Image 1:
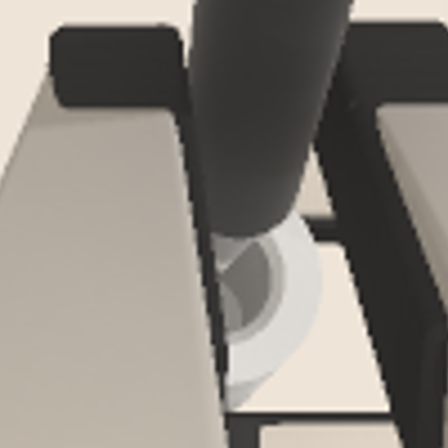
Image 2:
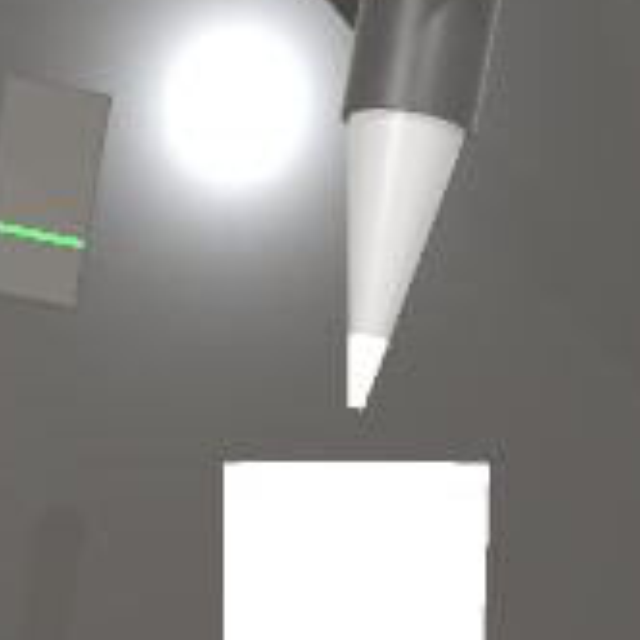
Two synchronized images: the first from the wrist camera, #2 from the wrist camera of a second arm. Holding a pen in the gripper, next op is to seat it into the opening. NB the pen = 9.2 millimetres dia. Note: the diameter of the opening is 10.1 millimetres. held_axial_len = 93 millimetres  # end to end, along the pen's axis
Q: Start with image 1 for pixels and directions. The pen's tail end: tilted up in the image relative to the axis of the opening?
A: yes
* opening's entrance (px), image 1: [215, 274]
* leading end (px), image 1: [220, 266]
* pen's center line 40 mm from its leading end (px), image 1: [262, 52]
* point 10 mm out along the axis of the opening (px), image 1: [224, 253]
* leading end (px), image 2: [356, 407]
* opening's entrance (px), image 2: [354, 464]
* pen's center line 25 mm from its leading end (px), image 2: [422, 37]
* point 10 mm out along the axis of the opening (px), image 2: [357, 319]
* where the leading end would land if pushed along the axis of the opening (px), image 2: [355, 464]
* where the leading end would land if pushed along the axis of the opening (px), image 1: [216, 274]
